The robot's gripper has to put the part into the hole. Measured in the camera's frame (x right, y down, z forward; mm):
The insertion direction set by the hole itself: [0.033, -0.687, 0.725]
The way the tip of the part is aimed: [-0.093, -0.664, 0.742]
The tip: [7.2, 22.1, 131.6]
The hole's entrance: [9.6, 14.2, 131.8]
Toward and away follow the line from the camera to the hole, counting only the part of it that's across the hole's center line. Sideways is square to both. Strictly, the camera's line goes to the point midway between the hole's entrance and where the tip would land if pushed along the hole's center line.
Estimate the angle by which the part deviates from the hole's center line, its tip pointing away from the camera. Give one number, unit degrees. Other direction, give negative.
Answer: +1
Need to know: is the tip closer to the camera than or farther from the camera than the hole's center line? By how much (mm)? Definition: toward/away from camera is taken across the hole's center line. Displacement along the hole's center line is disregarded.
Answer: farther, 6 mm
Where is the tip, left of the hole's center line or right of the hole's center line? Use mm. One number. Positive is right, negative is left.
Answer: -2
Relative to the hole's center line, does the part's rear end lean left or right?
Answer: right
